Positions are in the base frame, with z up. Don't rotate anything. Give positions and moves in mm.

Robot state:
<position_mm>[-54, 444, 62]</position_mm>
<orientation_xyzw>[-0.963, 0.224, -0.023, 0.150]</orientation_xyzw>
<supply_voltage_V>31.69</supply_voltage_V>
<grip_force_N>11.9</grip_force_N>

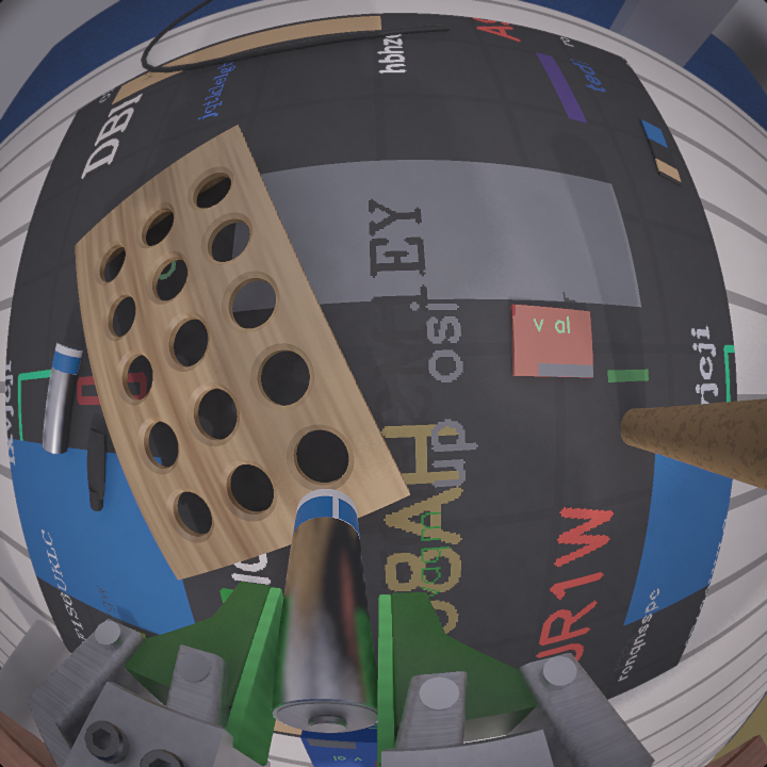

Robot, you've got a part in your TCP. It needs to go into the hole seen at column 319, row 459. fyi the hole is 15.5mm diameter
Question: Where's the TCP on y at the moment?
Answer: 444 mm
